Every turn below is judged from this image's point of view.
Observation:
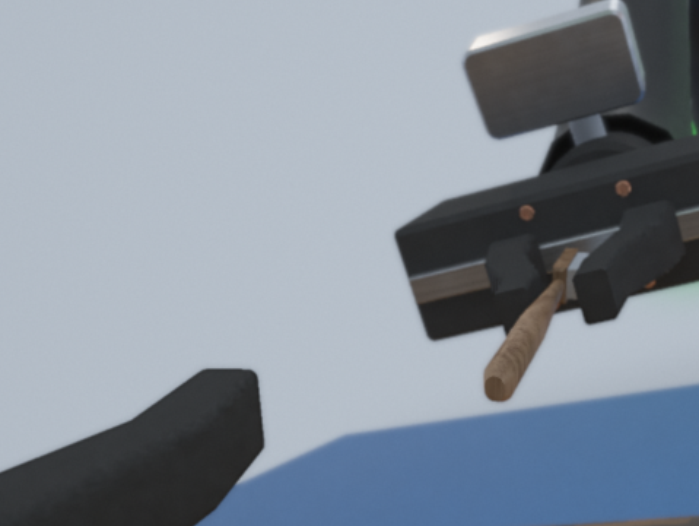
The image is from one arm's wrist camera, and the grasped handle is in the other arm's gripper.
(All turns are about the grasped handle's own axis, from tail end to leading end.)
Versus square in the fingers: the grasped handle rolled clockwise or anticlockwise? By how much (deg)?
Clockwise, 18°
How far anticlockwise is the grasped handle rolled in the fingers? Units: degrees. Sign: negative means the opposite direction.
-18
